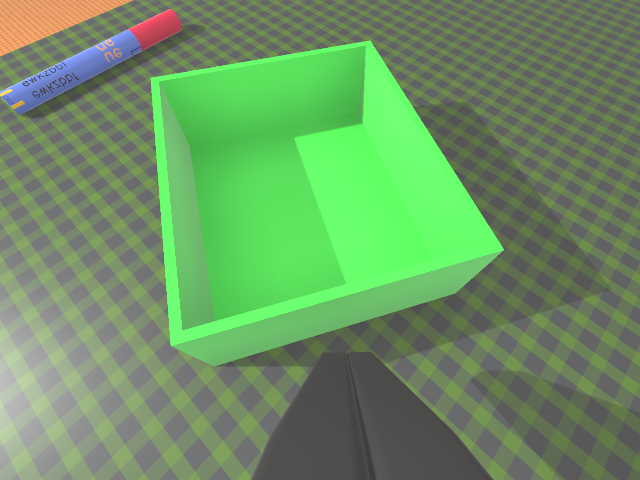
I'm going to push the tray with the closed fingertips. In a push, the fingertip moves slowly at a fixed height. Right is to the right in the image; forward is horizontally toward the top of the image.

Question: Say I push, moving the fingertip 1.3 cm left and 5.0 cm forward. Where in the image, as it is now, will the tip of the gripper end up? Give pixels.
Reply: [311, 228]

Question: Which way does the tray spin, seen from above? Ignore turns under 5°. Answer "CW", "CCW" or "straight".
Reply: straight
